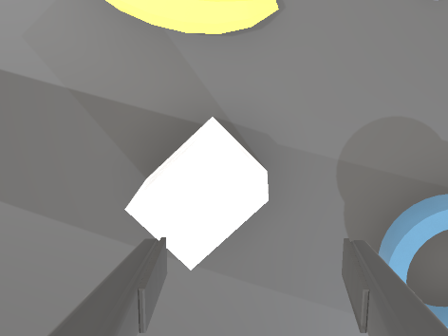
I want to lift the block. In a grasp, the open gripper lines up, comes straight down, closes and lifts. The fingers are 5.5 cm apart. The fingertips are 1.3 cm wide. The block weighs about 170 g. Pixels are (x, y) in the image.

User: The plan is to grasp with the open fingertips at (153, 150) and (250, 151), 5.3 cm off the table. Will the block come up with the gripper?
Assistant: No.
